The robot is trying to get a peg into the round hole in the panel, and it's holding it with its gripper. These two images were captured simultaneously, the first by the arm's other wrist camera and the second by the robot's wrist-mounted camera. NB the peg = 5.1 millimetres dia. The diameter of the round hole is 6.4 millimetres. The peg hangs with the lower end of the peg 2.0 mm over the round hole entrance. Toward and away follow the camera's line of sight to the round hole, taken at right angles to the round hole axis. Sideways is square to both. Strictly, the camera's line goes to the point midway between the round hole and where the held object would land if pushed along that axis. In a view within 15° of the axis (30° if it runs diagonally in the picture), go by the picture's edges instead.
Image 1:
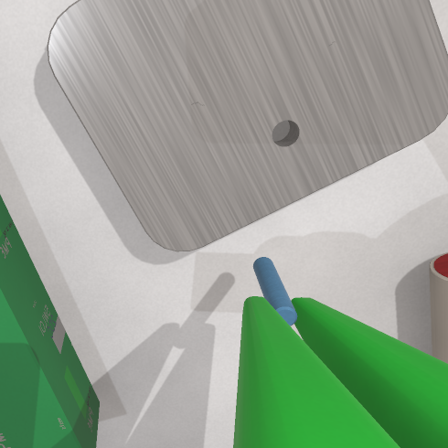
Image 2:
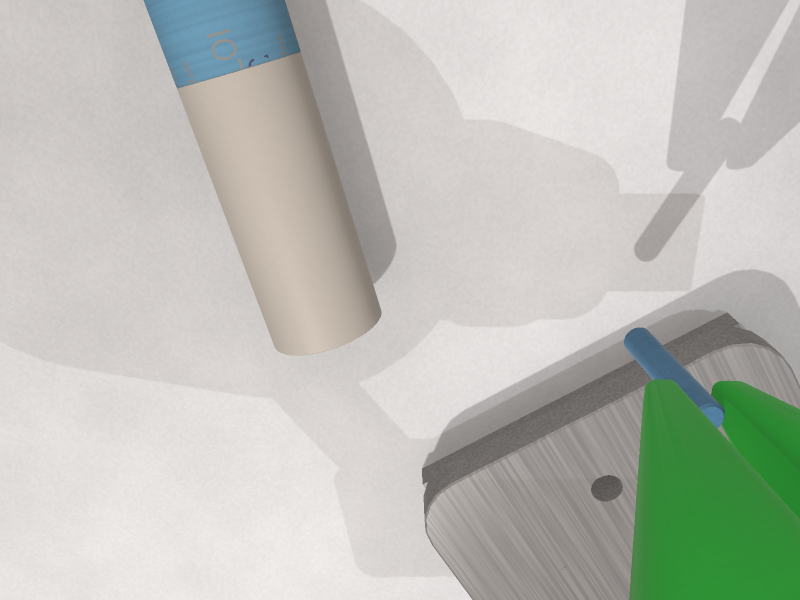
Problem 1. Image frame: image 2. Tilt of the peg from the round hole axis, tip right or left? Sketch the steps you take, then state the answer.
Tip at x=636, y=339
20 mm back along its center line: x=686, y=393
If it were straight, that would be at x=675, y=393
The difference has a component of 9.2 px right
At about 6.61 px/mm, that's 9.2 / 6.61 = 1.4 mm
Its tail end leans asin(1.4 / 20) = 4° that way, so its tip points left
=> Left
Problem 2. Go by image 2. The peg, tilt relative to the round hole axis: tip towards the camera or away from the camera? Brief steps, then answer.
If it were straight, the peg would be seen about 31° from end-on
It's seen about 34° from end-on
Its tail end leans 34 - 31 = 3° away from the camera, so its tip points towards the camera
=> Towards
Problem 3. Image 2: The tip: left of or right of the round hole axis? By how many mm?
Right, 18.4 mm
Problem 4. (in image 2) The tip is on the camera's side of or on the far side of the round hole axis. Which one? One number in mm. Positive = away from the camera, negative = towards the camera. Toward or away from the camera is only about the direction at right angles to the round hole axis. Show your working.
Image 2: tip at x=636, y=339, round hole at x=606, y=488
Image 1: tip at x=262, y=265, round hole at x=285, y=133
Let g be the gap along the axis, d the offset away from image 2's camera, and s the offset to the right in image 2
s ≈ 18.4 mm
In image 2 it looks -22.3 mm out along the axis: 0.63 g + 0.77 d - 0.07 s = -22.3
In image 1 it looks 14.0 mm out along the axis: 0.33 g - 0.79 d - 0.51 s = 14.0
Solving: g = 1.9 mm, d = -28.8 mm
=> -28.8
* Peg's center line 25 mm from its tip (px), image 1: x=282, y=311
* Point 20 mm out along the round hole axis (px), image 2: x=637, y=558
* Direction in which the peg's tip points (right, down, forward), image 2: [-0.09, -0.36, 0.93]
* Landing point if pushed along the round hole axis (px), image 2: x=633, y=334
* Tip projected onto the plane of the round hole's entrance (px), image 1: x=260, y=262
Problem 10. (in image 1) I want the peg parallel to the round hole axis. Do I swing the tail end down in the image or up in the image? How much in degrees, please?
0°
